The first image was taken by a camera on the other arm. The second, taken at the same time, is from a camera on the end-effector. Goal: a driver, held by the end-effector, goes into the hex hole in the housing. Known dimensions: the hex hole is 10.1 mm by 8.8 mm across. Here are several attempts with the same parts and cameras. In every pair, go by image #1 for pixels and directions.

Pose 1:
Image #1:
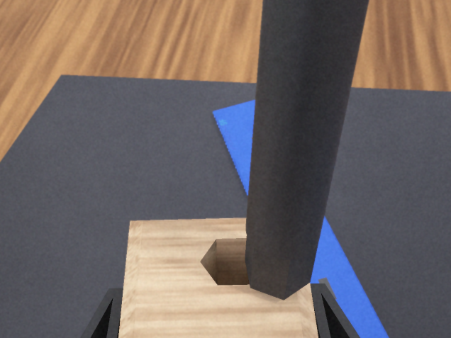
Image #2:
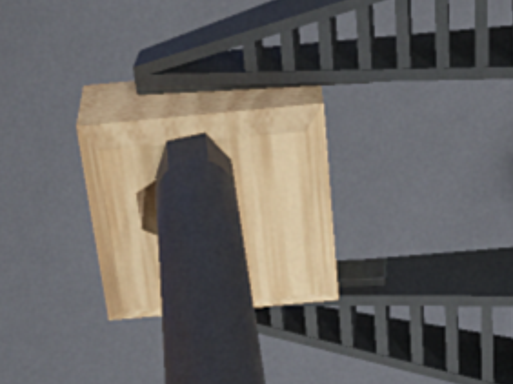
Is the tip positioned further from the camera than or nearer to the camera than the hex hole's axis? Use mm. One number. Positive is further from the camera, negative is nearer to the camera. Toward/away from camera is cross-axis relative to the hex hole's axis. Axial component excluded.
-2.8
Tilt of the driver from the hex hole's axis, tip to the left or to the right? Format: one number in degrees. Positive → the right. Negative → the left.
-2
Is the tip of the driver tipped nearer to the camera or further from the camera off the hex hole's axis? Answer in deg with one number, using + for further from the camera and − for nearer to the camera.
3
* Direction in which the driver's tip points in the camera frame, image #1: [0.00, 0.69, 0.72]

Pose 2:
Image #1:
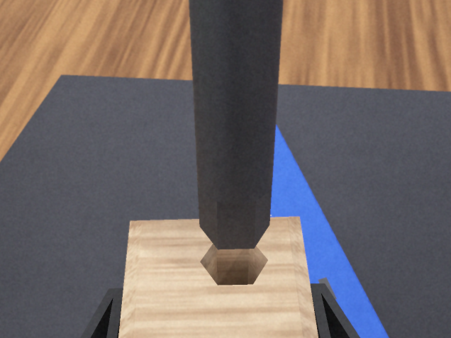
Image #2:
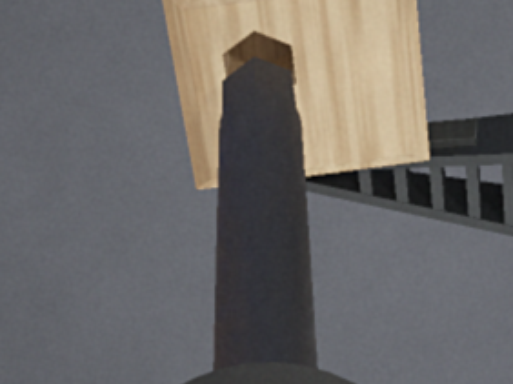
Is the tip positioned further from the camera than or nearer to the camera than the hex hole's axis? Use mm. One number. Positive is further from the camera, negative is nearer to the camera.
0.0
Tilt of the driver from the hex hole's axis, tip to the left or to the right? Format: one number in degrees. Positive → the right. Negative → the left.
0
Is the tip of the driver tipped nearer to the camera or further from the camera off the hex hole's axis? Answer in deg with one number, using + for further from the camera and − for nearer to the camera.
0
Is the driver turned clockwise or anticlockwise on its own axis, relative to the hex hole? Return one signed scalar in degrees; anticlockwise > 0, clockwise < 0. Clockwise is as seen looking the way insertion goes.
0
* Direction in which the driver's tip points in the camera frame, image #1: [0.03, 0.73, 0.68]

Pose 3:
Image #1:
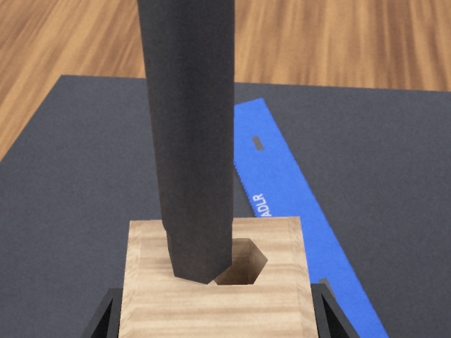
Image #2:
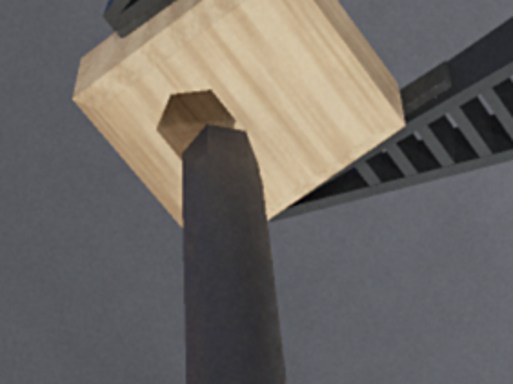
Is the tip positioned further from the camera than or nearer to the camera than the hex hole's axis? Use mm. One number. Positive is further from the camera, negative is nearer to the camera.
0.1
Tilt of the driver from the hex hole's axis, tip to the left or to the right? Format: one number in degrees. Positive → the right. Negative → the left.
0
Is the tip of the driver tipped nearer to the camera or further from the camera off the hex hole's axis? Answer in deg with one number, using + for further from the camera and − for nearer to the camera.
3
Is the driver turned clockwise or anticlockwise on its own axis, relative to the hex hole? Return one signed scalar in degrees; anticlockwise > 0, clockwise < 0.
-18
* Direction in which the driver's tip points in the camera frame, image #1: [0.03, 0.70, 0.72]

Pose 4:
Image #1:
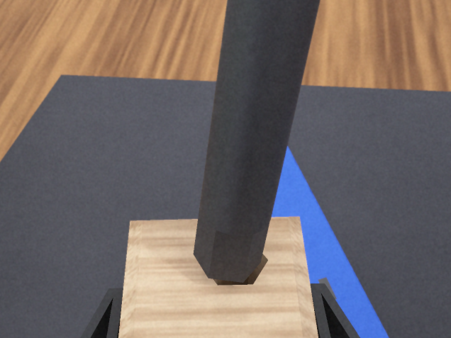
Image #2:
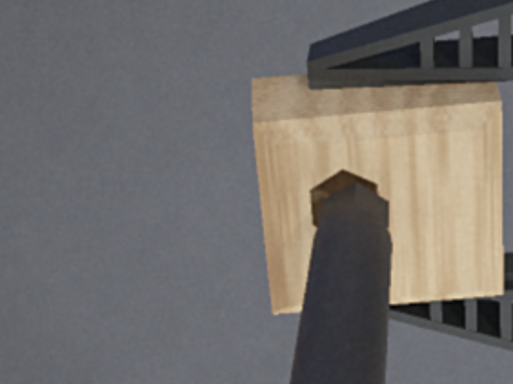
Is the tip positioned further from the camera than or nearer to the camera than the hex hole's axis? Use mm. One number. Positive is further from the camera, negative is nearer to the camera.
-1.2
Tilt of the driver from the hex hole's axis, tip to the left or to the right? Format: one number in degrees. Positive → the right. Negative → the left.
-7
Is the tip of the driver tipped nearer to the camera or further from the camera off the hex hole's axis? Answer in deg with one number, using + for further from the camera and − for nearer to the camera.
-5
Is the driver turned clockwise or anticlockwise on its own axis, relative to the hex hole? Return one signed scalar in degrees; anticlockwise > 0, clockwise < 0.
-5
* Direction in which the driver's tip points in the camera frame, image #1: [-0.10, 0.78, 0.61]

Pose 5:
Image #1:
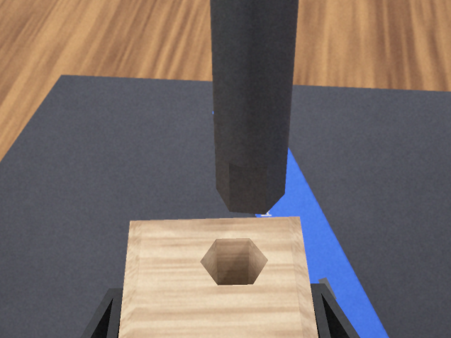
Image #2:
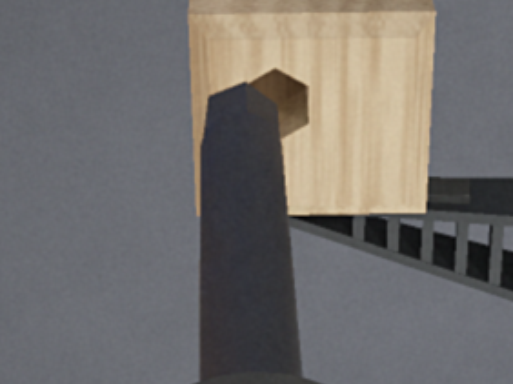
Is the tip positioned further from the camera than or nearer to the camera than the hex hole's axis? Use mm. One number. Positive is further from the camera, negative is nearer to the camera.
4.7
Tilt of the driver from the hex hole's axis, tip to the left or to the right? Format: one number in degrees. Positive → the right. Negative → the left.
0
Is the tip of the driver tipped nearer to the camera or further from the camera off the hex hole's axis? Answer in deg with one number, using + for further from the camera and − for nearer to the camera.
1
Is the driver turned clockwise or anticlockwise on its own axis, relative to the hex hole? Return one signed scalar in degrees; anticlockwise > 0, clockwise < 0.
-9
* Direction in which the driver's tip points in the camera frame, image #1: [0.04, 0.73, 0.69]
